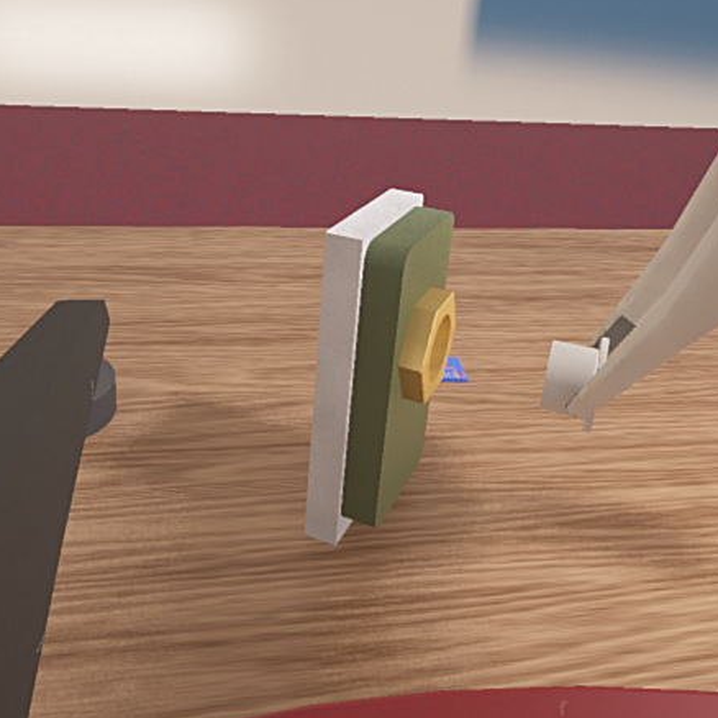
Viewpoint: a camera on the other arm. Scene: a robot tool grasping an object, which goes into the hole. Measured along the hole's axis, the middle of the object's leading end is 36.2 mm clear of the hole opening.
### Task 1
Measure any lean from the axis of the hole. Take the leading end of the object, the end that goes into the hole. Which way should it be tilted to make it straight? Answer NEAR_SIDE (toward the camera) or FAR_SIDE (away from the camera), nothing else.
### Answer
FAR_SIDE

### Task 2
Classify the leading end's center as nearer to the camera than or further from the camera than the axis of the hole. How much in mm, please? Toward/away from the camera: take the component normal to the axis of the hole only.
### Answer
Can't tell exactly from this view: probably between 4.0 mm nearer and 7.0 mm further. A closer look or another angle would help.

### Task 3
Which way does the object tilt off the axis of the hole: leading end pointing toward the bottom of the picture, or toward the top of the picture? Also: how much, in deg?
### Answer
down, 1.9°

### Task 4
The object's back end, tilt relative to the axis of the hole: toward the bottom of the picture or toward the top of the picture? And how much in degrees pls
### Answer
up, 1.9°

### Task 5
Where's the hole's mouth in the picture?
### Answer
[439, 348]

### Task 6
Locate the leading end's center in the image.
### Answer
[546, 374]

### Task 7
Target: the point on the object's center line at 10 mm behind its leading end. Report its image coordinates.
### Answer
[577, 381]

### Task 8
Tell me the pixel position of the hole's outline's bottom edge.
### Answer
[431, 381]

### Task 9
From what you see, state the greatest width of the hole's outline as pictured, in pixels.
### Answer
69 px

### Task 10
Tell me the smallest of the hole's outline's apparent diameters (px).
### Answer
15 px

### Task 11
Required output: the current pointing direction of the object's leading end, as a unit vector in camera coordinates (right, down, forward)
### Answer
[-0.94, -0.20, 0.28]

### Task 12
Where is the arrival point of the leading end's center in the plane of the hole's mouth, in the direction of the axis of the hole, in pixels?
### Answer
[440, 347]

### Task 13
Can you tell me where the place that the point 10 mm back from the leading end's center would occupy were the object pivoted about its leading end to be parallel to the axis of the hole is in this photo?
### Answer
[577, 382]

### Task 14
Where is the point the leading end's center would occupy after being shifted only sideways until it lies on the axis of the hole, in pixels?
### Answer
[546, 374]
